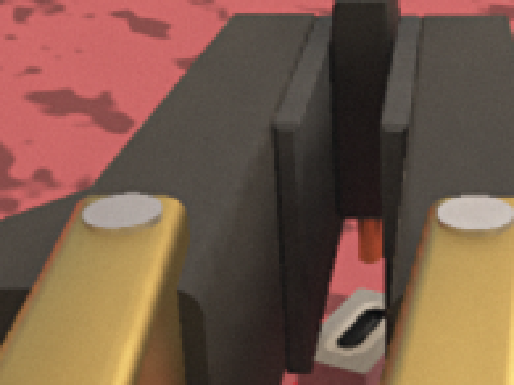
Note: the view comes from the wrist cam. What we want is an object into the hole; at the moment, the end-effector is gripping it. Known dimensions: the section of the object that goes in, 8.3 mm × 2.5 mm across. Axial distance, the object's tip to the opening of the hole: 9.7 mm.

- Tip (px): (372,244)
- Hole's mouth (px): (362,328)
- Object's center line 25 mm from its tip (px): (366,29)
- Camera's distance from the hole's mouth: 13.0 cm
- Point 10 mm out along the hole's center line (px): (357,248)
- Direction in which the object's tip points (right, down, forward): [-0.01, 0.91, 0.42]
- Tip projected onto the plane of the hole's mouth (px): (376,321)
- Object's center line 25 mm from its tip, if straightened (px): (360,25)
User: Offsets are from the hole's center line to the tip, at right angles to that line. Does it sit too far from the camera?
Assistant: Yes.
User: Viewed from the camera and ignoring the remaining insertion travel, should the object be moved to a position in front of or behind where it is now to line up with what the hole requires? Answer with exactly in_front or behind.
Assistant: in_front
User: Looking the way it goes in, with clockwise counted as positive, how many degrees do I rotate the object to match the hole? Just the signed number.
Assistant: +24
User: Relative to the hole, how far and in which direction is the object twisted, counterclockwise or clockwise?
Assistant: It's twisted 24° counterclockwise.
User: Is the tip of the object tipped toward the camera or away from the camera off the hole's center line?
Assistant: Away
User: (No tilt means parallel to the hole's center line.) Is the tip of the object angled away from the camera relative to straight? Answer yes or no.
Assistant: yes
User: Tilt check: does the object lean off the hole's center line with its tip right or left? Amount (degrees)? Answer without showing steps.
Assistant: Left, 1 degree
